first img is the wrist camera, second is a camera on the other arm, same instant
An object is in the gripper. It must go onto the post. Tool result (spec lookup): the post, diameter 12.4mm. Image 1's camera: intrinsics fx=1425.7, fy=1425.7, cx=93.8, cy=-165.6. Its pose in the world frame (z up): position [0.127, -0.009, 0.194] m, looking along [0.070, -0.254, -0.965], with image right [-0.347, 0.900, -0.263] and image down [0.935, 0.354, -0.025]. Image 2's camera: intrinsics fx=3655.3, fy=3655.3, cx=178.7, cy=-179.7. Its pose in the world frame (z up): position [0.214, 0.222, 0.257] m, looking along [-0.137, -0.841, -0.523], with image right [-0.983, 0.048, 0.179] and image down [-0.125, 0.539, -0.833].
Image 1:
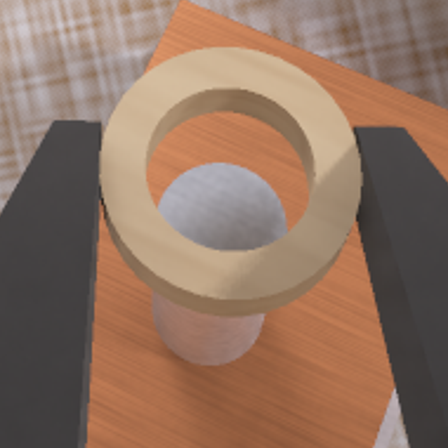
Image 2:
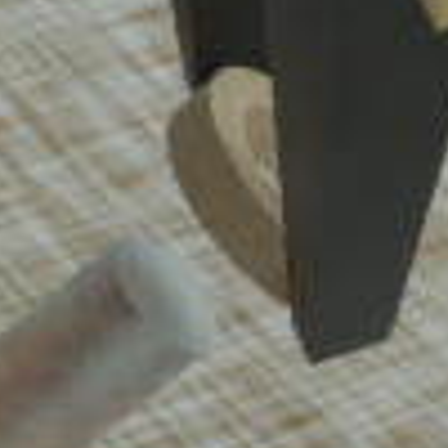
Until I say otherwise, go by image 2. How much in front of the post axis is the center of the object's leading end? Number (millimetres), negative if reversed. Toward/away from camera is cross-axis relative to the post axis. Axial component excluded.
0
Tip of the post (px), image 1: (221, 226)
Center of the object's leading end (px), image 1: (226, 189)
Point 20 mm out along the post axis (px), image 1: (233, 150)
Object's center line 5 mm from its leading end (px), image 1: (229, 169)
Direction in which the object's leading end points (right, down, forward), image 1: [0.02, 0.54, 0.84]
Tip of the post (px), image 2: (165, 292)
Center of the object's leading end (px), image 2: (257, 211)
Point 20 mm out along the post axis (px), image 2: (332, 154)
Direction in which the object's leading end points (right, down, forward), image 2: [-0.70, 0.62, 0.36]
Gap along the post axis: 12 mm
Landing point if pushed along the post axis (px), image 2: (161, 290)
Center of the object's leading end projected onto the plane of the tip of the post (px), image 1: (219, 230)
